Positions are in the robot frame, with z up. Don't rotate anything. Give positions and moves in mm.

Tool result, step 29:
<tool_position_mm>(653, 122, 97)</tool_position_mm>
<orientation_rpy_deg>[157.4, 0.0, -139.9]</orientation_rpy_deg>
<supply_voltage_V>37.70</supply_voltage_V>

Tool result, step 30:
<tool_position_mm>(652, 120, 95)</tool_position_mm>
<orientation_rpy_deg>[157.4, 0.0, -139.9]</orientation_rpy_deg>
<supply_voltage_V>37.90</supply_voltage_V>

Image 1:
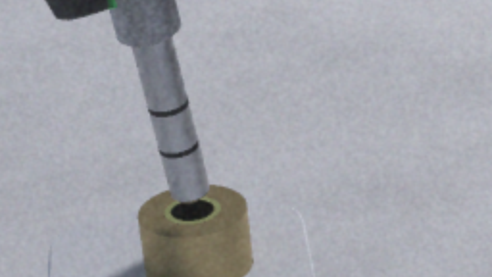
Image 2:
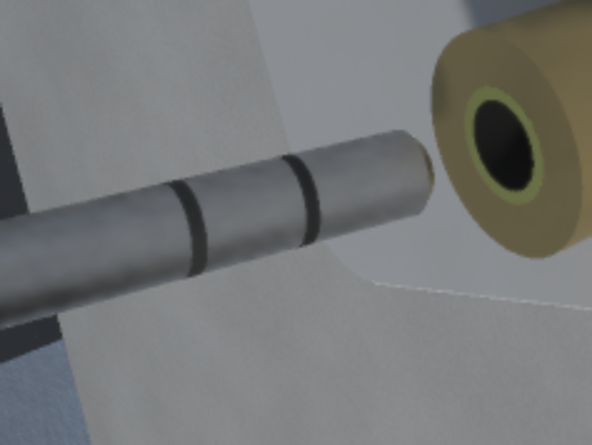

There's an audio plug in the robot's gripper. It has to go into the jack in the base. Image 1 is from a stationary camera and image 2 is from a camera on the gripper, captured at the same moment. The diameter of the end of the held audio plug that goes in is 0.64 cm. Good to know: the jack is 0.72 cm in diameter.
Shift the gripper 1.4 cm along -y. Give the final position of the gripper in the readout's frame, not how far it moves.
(652, 106, 95)
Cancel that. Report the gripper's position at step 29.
(653, 122, 97)
